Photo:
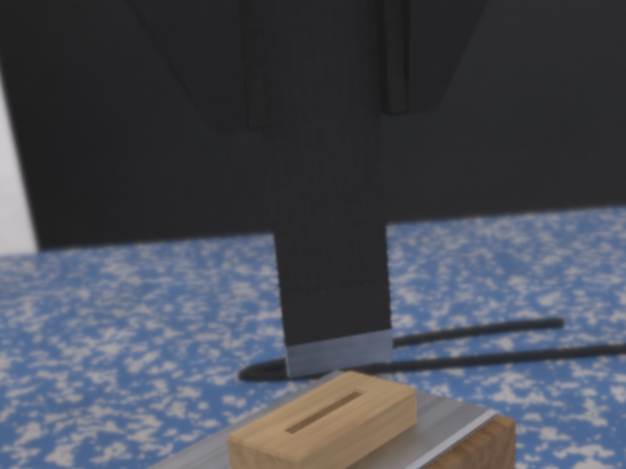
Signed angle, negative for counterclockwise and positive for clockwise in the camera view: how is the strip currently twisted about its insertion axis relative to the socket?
34°

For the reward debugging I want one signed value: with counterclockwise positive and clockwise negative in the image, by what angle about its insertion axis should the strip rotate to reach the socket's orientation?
34°

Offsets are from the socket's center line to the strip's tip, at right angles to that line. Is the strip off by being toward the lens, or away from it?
Toward the lens, 2.5 mm.

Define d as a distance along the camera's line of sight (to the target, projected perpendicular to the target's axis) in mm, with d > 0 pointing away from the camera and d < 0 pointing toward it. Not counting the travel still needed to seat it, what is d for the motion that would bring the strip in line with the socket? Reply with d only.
2.5

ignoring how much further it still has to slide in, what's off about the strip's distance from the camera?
it's too close

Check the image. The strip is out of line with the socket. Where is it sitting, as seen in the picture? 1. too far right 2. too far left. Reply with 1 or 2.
1

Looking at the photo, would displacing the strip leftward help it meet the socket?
Yes

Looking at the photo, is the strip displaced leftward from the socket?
No
